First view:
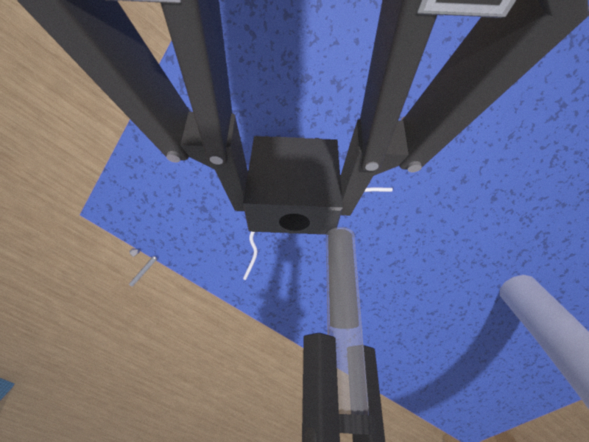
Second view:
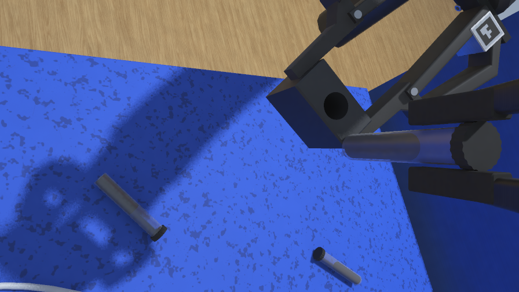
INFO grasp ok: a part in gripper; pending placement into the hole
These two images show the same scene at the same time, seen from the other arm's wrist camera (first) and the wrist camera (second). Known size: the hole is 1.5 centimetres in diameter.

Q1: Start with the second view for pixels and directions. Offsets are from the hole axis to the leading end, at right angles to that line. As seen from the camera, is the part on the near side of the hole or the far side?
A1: far
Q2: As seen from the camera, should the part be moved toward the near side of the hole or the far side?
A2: near
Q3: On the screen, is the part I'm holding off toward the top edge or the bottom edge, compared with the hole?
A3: bottom
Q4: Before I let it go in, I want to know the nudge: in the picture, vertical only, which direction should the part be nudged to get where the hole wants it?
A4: Up
